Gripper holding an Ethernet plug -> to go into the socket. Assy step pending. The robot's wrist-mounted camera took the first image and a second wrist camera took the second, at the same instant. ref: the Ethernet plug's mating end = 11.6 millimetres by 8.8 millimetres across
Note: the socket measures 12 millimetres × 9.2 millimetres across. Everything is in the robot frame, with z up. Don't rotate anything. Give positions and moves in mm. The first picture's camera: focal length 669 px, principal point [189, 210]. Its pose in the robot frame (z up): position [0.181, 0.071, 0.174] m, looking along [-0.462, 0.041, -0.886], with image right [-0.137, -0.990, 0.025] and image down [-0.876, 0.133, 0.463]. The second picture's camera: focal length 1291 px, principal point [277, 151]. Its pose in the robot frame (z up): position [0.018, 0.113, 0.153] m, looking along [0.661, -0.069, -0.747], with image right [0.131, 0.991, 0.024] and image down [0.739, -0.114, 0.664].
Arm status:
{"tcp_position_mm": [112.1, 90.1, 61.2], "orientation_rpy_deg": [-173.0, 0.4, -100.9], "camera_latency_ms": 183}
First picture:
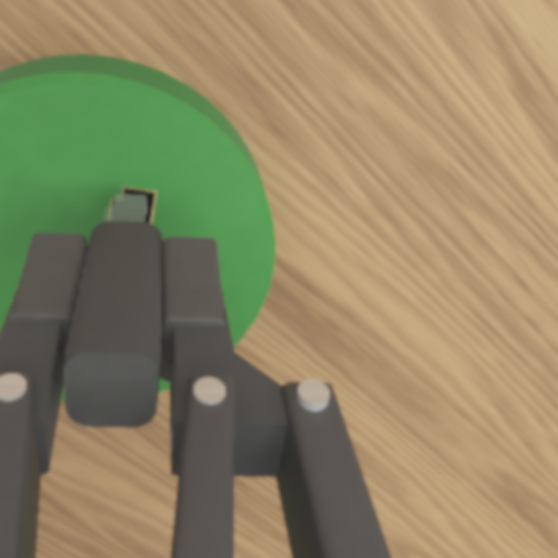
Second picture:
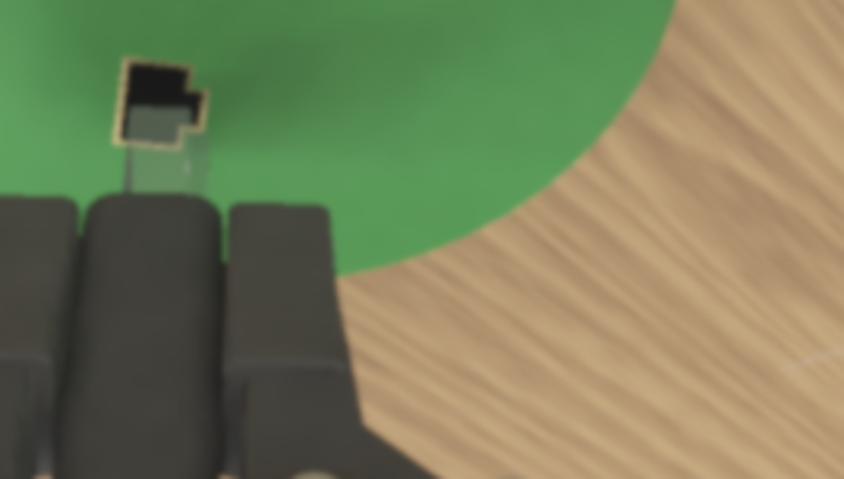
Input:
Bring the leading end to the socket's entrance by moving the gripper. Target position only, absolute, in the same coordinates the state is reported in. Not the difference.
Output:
[110.2, 89.4, 56.0]

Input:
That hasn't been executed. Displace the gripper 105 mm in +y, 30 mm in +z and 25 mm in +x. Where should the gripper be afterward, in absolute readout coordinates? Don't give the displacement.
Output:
[137.1, 195.1, 91.2]
